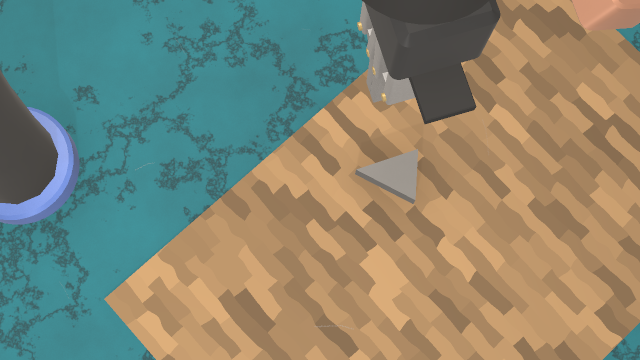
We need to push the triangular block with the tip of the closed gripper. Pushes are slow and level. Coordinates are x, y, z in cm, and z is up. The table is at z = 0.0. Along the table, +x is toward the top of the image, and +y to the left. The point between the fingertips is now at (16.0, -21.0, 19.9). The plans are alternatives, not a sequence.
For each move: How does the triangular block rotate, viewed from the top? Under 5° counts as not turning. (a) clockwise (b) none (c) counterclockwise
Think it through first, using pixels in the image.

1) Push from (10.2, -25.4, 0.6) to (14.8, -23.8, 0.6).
Center of mass: (395, 175)
Path: (420, 244) to (398, 184)
The line of the push goes through the center of mass.
The fingertip meets that side 47° from head-on, so it slides along it, and the force ends up right of the center of mass.
That turns it counterclockwise.
Answer: c

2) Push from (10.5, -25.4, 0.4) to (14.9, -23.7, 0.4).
Center of mass: (395, 175)
Path: (420, 239) to (396, 184)
Looking along the push, its line passes 0.1 cm left of the center of mass.
The fingertip meets that side 49° from head-on, so it slides along it, and the force ends up right of the center of mass.
That turns it counterclockwise.
Answer: c

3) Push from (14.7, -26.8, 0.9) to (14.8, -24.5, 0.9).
Center of mass: (395, 175)
Path: (437, 185) to (407, 185)
Looking along the push, its line passes 0.8 cm left of the center of mass.
Pushing on the left turns it clockwise.
Answer: a

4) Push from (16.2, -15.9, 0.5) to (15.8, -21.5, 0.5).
Center of mass: (395, 175)
Path: (297, 167) to (369, 173)
The line of the push goes through the center of mass.
That leaves almost no lever to turn it.
Answer: b

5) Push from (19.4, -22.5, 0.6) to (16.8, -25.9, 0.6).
Center of mass: (395, 175)
Path: (381, 128) to (425, 161)
Looking along the push, its line passes 2.4 cm left of the center of mass.
Pushing on the left turns it clockwise.
Answer: a
